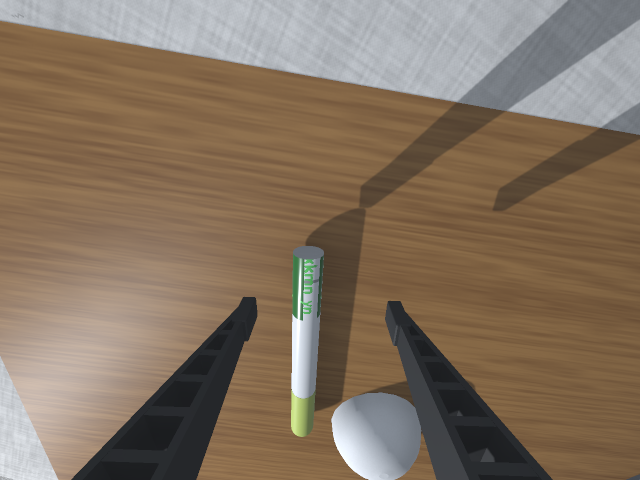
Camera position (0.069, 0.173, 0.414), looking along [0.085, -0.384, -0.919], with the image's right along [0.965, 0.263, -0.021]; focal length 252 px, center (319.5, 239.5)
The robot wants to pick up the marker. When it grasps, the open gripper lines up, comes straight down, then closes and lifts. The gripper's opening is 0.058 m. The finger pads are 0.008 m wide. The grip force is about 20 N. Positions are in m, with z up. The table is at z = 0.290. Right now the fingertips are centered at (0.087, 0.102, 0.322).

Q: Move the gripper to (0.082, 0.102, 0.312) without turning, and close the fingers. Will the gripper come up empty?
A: Yes.

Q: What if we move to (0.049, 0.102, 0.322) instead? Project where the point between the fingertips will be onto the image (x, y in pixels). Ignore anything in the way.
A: (239, 289)
